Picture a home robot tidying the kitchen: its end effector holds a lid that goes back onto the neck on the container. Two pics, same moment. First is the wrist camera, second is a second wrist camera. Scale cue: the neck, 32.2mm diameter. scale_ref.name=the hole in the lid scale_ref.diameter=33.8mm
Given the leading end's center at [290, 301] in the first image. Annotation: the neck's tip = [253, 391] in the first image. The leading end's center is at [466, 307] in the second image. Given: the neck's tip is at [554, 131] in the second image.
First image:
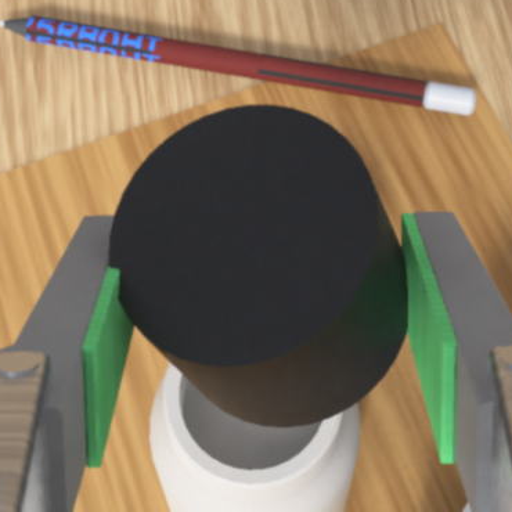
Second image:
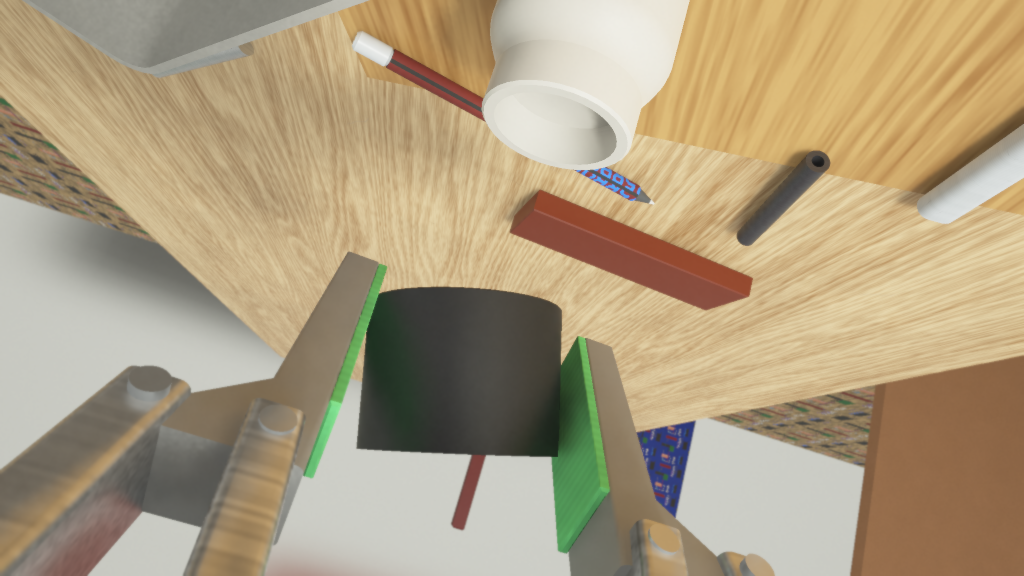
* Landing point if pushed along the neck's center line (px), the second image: [526, 121]
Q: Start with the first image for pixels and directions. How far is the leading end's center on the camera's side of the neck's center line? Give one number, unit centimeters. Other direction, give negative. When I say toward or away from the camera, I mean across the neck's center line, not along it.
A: -0.1
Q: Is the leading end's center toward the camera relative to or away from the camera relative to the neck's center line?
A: Away
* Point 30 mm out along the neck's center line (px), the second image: [514, 261]
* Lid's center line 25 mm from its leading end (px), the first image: [244, 232]
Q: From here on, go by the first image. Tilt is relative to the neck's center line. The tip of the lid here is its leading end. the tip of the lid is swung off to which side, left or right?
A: right
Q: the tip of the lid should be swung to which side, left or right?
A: left
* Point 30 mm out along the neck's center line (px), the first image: [250, 334]
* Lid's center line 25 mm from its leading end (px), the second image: [458, 441]
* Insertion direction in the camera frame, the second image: [0.28, -0.92, 0.29]
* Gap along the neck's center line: 4.2 cm
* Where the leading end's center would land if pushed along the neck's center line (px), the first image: [288, 386]
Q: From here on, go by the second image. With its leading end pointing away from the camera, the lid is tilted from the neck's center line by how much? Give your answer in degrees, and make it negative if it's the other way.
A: -3
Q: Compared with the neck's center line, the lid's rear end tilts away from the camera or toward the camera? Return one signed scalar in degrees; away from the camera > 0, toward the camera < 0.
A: 3
